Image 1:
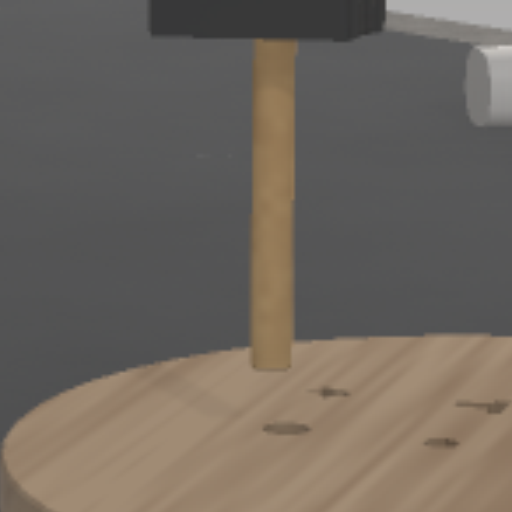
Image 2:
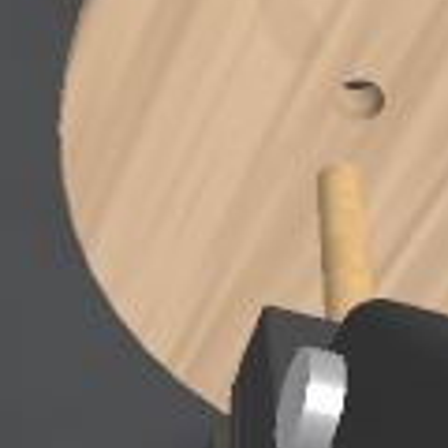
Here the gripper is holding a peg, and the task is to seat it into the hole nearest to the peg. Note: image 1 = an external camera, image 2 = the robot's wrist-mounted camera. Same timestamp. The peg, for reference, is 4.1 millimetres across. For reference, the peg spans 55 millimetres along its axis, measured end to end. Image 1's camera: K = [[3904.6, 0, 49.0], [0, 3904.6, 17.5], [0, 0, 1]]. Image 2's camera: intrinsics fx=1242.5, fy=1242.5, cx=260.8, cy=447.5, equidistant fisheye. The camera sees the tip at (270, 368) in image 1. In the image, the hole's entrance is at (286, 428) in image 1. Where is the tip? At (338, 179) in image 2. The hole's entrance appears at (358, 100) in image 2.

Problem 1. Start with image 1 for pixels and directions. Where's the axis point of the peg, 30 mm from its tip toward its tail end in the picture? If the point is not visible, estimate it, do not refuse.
(274, 63)
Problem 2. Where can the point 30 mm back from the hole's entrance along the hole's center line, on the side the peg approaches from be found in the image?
(289, 132)
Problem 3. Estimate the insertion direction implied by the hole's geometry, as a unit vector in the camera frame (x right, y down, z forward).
[0.00, 0.99, 0.15]
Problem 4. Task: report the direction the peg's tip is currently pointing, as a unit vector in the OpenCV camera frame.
[-0.01, 1.00, 0.05]
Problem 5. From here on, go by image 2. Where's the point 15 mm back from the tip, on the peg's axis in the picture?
(347, 281)
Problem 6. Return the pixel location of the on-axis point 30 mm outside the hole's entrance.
(376, 332)
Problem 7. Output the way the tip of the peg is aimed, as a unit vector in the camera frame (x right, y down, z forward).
[0.00, -0.72, 0.70]
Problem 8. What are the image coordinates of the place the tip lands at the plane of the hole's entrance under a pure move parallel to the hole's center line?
(336, 132)
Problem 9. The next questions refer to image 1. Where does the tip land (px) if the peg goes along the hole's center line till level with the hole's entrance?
(270, 438)
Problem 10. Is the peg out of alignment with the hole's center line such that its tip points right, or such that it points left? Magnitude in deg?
0 deg
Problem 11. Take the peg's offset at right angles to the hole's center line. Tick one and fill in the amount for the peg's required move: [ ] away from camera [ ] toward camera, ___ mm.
Away from camera, 4.0 mm
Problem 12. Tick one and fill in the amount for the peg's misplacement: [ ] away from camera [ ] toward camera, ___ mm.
Toward camera, 4.0 mm
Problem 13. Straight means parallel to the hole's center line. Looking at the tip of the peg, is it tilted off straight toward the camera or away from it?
Toward
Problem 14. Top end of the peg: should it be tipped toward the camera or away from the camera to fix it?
toward
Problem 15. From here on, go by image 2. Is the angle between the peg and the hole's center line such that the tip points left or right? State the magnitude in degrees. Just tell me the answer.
Left, 1 deg
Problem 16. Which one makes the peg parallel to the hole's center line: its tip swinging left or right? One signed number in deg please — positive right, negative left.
1
